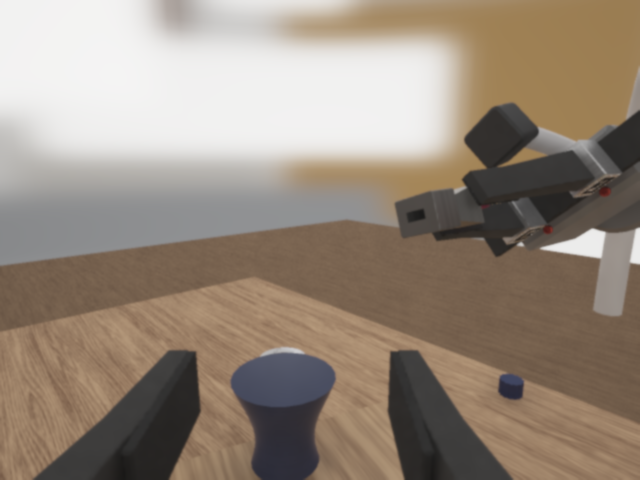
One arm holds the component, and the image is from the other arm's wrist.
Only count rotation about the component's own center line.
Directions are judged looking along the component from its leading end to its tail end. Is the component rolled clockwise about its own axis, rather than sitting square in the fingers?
yes

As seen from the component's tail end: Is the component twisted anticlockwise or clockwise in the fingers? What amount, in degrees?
24 degrees anticlockwise

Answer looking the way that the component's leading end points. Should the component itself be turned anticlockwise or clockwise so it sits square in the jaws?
clockwise

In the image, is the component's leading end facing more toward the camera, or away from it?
toward

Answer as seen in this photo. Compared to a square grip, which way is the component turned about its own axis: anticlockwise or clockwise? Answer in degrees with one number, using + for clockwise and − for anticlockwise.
24
